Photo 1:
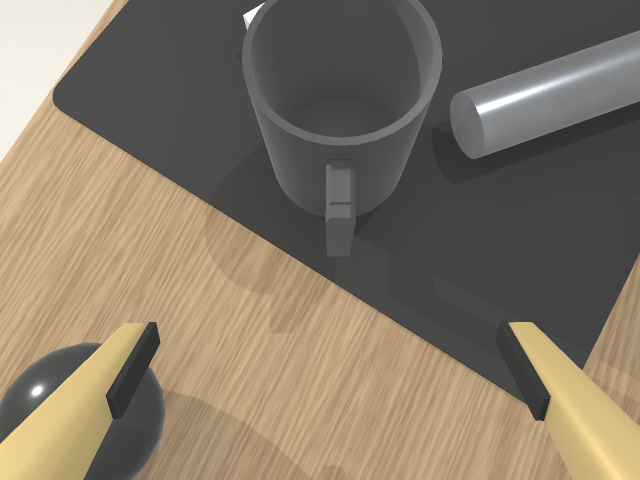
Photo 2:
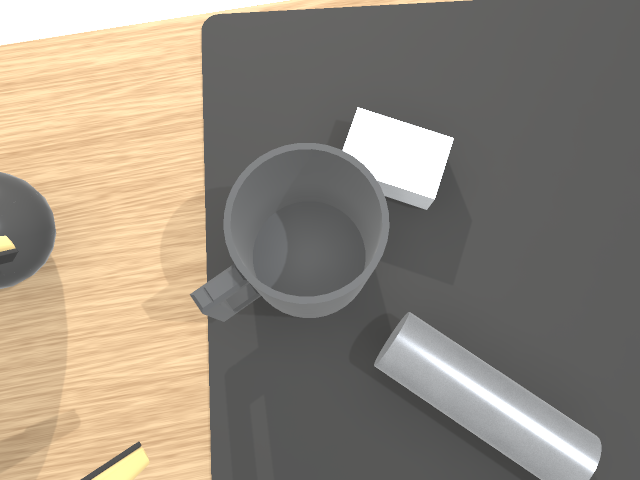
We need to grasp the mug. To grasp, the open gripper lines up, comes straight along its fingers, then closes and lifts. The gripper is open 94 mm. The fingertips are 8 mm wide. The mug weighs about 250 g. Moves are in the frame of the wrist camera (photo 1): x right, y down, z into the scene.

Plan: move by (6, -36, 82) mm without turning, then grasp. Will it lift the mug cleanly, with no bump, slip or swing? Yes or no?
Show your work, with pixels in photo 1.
Open fingertips: (236, 216) and (440, 215)
Their height above the table: 63 mm
Way in: clear.
The fingers overlap it by 20 mm from their tips.
Width at the pads: 11 mm
Once gripped, the pads press on it head-on.
Weight: about 250 g
Center of mass: (339, 132)
The pads can hold that.
Answer: Yes
